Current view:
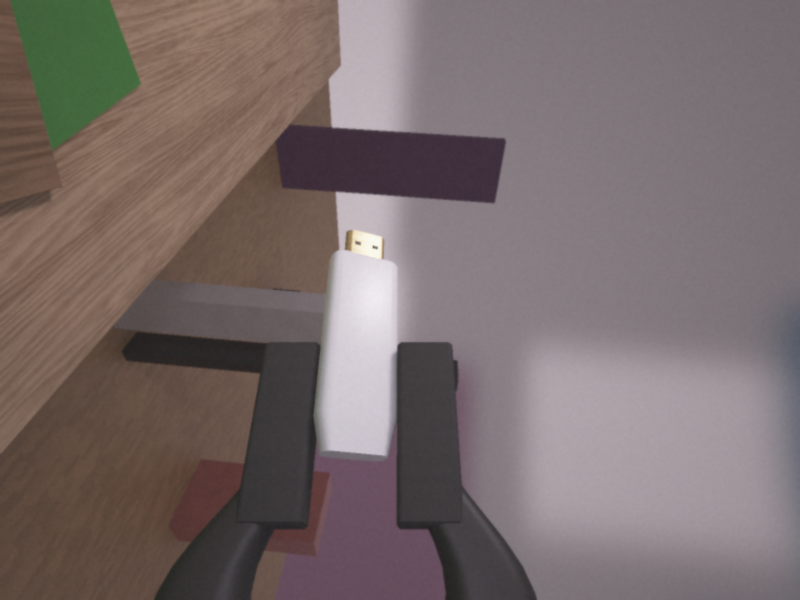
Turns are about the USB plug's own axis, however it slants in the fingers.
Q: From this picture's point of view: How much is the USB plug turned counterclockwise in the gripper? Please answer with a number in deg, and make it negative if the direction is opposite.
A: -22
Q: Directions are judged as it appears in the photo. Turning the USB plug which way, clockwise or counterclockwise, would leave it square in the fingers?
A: counterclockwise
